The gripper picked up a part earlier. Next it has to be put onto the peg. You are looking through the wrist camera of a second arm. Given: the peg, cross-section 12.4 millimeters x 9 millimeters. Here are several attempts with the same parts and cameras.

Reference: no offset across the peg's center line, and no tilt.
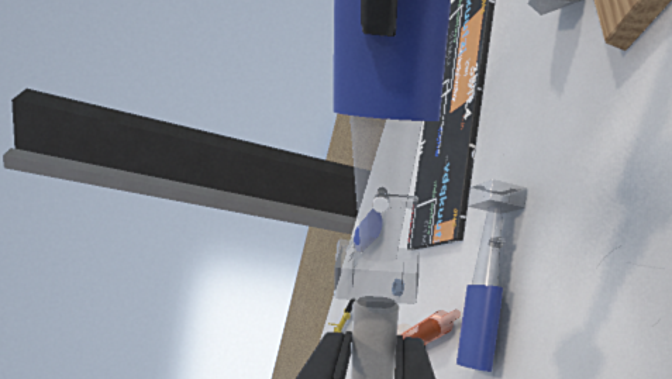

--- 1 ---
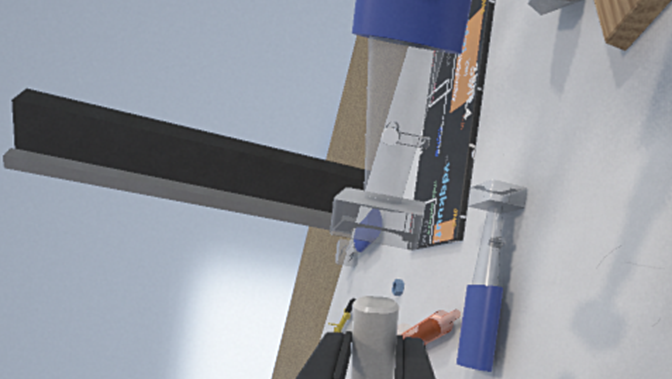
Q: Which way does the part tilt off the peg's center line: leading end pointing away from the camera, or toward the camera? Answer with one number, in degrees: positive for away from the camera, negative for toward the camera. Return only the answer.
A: -4
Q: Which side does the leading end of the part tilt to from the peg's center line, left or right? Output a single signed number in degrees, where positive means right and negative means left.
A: -6
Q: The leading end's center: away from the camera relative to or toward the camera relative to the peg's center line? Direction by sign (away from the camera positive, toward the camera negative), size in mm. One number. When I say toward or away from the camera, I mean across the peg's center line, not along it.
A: -2.1
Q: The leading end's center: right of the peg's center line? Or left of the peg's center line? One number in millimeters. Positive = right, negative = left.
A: -0.7
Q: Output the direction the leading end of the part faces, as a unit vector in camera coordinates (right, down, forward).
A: [-0.17, 0.92, 0.36]
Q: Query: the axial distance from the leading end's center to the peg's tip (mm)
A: 19.5 mm

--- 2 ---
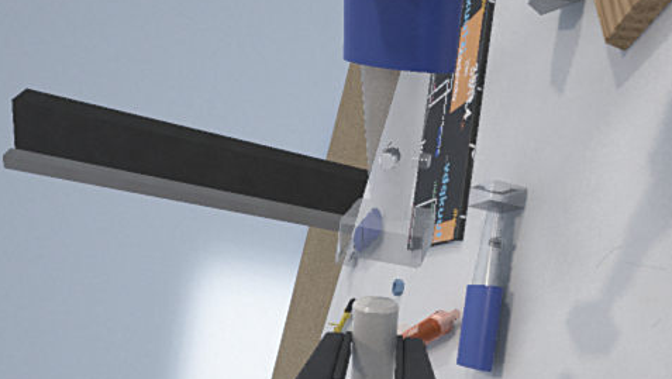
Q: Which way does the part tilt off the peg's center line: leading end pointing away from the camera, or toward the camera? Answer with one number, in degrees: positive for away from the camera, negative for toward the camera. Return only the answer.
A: +7
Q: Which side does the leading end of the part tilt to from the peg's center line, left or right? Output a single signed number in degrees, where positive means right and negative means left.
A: 0
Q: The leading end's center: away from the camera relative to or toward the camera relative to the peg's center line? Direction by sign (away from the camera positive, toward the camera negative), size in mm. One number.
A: +1.3
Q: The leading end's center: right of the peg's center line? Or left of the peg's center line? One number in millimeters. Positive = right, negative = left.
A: +2.1
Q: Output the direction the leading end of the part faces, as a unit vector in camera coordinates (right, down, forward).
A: [-0.08, 0.83, 0.55]
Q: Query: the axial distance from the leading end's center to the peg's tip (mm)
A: 15.2 mm

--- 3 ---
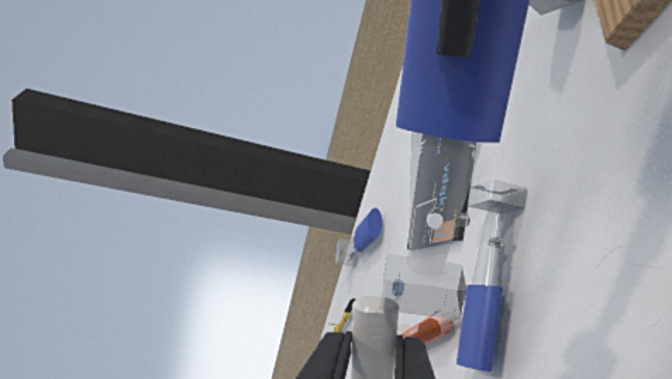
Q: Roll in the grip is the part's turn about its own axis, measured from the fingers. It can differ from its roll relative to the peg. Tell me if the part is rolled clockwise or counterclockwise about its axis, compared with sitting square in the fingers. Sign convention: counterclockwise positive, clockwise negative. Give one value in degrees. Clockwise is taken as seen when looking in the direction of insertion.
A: +1
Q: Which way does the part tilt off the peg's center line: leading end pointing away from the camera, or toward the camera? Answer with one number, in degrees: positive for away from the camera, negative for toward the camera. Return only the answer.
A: +1
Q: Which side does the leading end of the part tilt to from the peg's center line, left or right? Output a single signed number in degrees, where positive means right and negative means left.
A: -4
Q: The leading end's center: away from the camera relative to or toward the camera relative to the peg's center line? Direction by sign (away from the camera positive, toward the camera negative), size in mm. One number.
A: -0.1
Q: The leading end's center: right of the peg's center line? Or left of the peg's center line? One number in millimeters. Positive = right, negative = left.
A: +11.6
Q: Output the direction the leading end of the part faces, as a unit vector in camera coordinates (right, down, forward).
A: [-0.14, 0.88, 0.45]
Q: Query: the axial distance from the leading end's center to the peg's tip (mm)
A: 1.4 mm

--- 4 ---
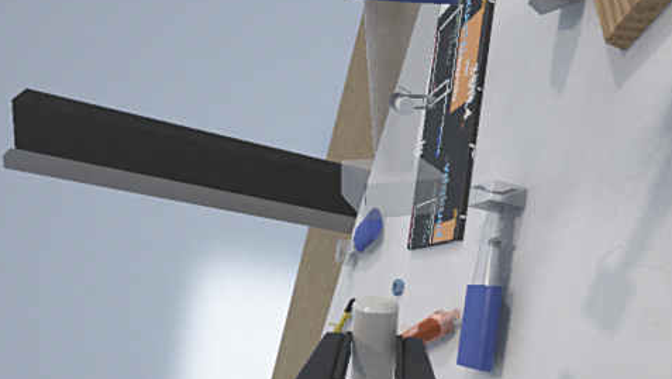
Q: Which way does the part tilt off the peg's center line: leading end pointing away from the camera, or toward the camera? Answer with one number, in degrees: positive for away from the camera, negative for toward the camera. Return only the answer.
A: +6
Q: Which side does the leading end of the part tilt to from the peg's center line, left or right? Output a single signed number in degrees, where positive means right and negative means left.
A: 0
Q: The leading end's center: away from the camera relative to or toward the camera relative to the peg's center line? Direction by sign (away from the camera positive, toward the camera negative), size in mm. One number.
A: -0.1
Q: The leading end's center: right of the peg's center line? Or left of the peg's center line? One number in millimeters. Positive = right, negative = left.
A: +2.4
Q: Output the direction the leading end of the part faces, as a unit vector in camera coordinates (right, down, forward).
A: [-0.07, 0.85, 0.53]
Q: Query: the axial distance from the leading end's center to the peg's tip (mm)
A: 27.1 mm

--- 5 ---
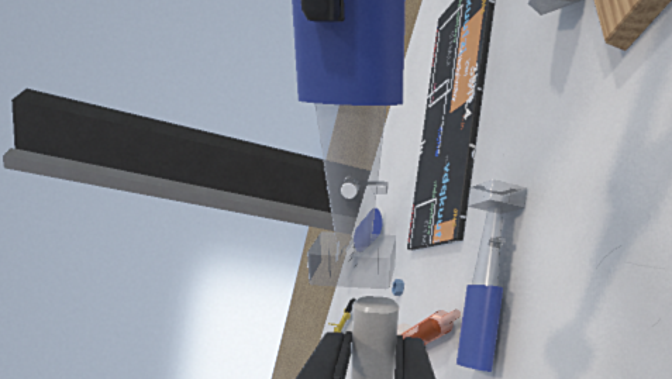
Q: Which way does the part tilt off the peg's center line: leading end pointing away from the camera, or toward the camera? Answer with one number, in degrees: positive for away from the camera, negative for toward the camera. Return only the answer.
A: +1
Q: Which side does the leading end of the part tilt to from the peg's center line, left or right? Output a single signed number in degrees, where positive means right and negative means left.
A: +3
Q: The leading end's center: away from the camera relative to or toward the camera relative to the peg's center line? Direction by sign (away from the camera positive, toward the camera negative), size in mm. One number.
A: +3.7
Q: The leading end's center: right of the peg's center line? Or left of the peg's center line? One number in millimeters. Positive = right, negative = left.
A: -6.2
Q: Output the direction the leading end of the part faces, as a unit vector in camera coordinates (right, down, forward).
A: [-0.03, 0.89, 0.45]
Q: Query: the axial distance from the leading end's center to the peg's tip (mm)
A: 6.1 mm
